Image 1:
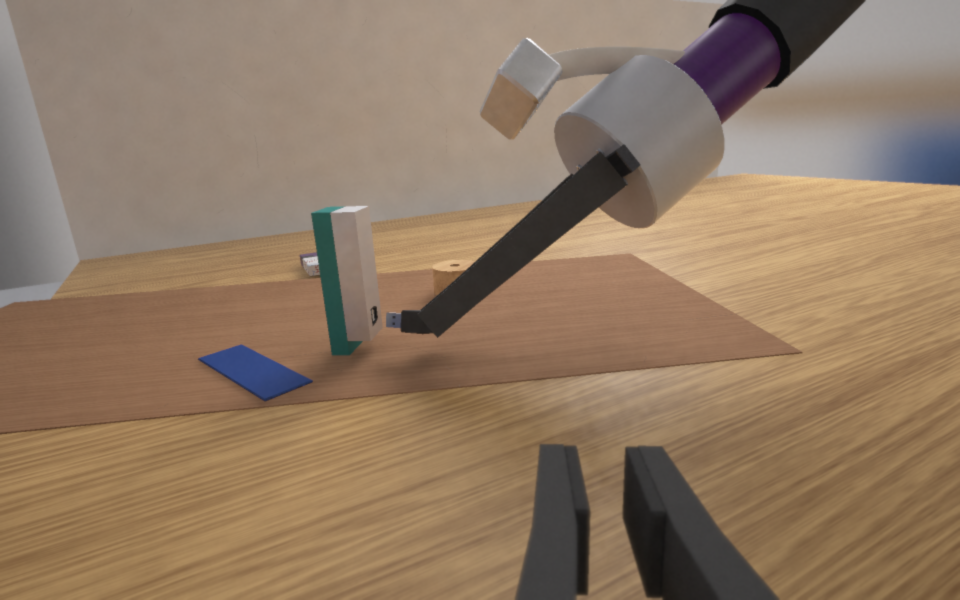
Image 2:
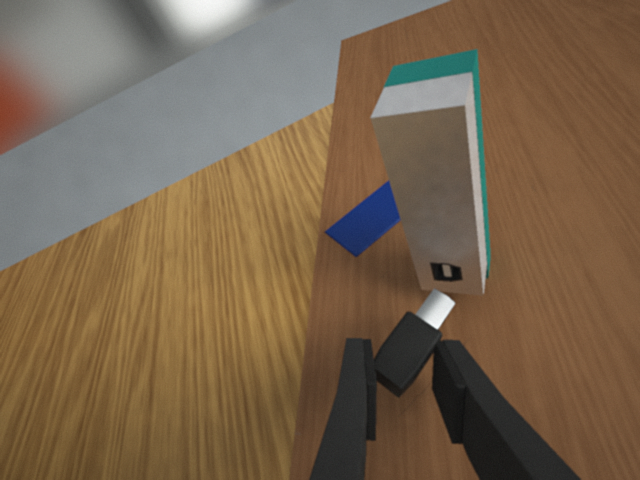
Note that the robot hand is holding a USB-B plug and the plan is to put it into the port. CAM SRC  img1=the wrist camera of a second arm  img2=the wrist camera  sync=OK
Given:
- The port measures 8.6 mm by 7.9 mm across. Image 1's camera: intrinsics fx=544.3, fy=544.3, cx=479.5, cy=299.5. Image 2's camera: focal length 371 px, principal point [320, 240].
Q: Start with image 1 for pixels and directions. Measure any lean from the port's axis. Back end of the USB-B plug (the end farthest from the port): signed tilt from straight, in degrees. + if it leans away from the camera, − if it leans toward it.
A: -20°
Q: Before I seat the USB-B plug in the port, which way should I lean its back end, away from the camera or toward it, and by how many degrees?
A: Away from the camera, by 20 degrees.
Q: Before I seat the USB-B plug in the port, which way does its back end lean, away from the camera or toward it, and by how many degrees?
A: Toward the camera, by 20 degrees.
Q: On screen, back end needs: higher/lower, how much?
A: Higher, 3°
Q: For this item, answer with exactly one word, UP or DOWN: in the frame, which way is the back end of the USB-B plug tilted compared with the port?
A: DOWN
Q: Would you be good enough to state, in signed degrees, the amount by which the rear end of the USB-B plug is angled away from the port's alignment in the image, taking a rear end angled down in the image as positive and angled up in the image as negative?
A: +3°
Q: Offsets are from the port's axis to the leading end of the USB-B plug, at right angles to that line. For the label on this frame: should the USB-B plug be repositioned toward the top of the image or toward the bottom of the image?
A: Top
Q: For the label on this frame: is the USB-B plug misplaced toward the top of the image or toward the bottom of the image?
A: Bottom
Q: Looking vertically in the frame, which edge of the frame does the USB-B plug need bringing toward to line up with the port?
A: The top edge
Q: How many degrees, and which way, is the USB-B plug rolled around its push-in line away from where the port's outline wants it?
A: 18° clockwise.
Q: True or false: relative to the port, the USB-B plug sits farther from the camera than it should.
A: True
